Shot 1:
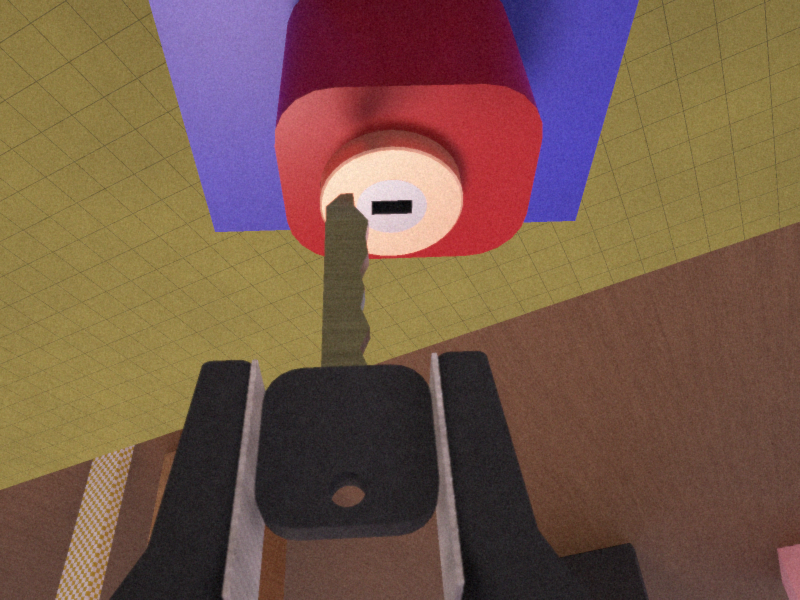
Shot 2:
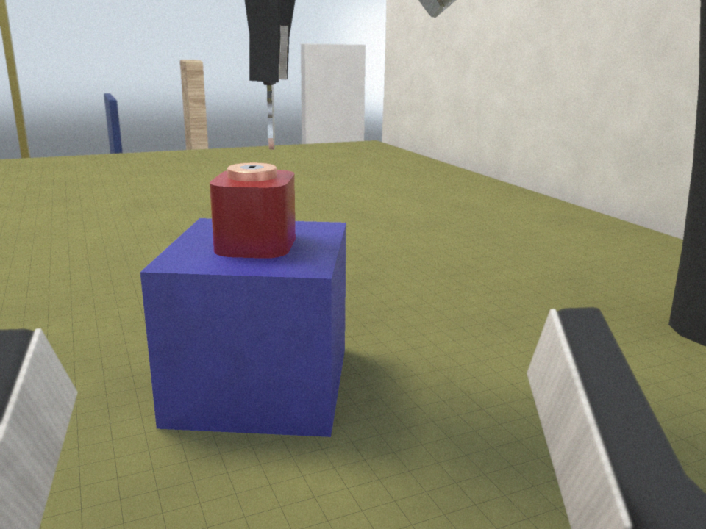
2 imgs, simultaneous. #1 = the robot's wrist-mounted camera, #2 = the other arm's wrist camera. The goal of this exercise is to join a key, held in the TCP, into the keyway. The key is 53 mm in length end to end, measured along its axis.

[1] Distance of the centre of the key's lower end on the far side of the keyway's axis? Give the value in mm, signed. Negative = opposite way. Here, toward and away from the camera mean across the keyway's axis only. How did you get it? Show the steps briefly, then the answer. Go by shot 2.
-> Shot 2: tip at (271, 149), keyway at (251, 167)
Shot 1: tip at (347, 199), keyway at (391, 207)
Let g be the gap along the axis, d the offset away from shot 2's camera, and s the offset to the right in shot 2
s ≈ 10.7 mm
In shot 2 it looks 9.2 mm out along the axis: 0.98 g + 0.18 d = 9.2
In shot 1 it looks -7.0 mm across the axis (right is positive): -0.99 d - 0.15 s = -7.0
Solving: g = 8.4 mm, d = 5.4 mm
Answer: 5.4
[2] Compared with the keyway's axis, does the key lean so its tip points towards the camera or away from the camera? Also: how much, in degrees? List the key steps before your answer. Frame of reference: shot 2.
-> If it were straight, the key would be seen about 81° from end-on
It's seen about 81° from end-on
Its back end leans 81 - 81 = 0°
Answer: 0 deg
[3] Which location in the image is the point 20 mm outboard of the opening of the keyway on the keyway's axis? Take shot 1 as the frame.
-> (397, 291)
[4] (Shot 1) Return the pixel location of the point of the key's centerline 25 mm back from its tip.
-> (347, 322)
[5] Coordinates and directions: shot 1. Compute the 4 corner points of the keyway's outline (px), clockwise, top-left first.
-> (371, 200), (412, 199), (412, 213), (371, 214)
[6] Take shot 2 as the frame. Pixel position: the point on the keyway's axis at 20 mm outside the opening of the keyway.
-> (250, 128)
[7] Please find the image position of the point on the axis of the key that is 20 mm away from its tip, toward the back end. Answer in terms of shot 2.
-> (270, 111)
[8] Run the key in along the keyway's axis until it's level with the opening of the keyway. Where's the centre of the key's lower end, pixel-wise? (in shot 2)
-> (272, 165)
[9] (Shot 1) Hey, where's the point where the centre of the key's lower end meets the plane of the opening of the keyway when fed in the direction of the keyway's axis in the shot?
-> (347, 166)
